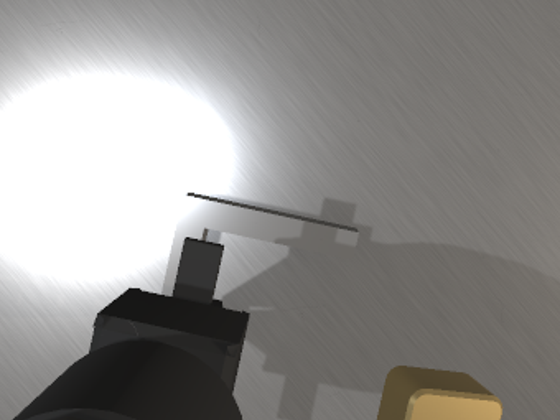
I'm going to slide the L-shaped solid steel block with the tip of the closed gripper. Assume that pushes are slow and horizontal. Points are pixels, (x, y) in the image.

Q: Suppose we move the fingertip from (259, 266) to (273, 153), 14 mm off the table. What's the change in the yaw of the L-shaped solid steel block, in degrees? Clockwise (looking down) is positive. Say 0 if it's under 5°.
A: -37

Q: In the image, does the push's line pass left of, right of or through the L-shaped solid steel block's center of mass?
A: Right of it

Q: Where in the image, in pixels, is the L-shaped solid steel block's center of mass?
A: (237, 242)
